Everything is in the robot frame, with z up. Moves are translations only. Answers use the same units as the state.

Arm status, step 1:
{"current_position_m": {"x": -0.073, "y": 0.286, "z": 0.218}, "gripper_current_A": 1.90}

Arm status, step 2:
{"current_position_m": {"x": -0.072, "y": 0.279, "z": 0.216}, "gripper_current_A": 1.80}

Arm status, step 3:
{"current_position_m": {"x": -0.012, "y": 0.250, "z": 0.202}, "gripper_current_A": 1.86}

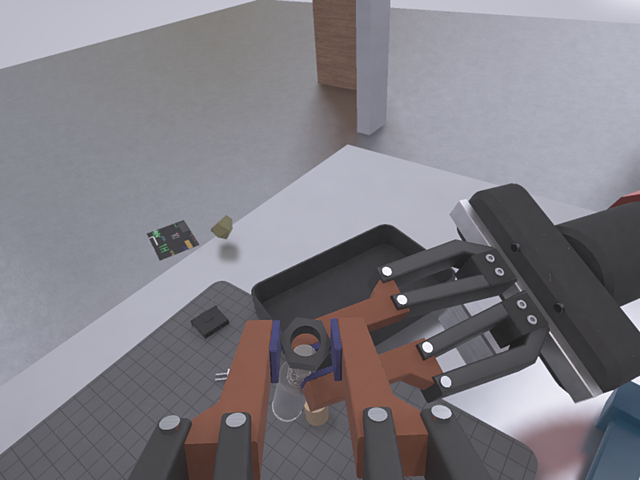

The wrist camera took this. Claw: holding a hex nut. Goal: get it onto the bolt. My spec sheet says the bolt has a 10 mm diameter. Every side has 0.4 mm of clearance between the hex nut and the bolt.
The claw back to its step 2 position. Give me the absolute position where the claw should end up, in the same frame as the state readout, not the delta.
{"x": -0.072, "y": 0.279, "z": 0.216}

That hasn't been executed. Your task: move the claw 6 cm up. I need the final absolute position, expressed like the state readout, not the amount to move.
{"x": -0.012, "y": 0.250, "z": 0.262}

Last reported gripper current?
1.86 A
